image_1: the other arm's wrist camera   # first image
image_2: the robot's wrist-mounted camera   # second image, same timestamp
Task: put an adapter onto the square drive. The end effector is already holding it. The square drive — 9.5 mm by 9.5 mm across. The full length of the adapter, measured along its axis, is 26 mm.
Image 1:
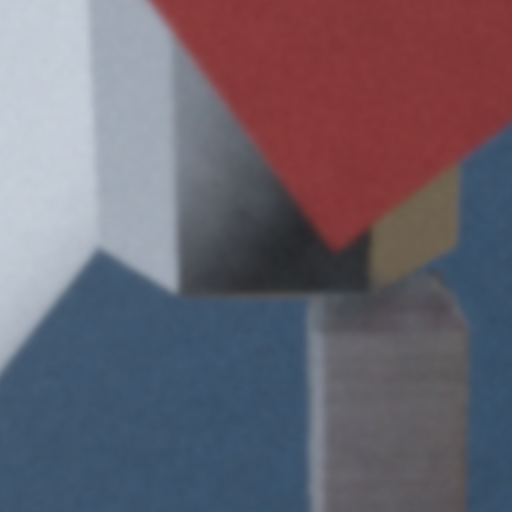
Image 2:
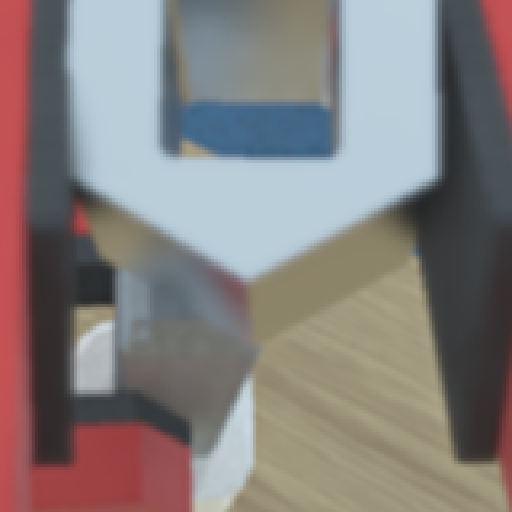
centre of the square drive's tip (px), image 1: (386, 282)
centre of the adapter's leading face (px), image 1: (277, 251)
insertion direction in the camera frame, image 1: [0.03, 0.93, 0.37]
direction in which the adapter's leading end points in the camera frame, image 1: [0.01, 0.90, 0.44]
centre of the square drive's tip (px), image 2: (191, 278)
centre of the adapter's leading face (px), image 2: (255, 174)
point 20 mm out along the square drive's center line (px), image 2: (205, 212)
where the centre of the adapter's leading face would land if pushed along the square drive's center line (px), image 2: (254, 178)
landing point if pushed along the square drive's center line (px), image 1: (277, 269)
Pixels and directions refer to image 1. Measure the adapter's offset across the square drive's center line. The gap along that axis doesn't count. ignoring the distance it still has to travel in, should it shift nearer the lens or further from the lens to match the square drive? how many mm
nearer the lens, 4 mm
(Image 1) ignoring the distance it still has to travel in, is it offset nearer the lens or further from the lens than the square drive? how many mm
further from the lens, 4 mm
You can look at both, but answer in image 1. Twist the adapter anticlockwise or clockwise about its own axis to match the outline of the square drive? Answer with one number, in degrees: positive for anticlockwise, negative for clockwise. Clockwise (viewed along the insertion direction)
3
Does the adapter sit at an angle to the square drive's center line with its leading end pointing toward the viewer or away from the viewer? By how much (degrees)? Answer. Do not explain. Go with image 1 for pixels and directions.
5 degrees away
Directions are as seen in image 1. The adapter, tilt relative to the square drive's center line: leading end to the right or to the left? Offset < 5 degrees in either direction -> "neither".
neither
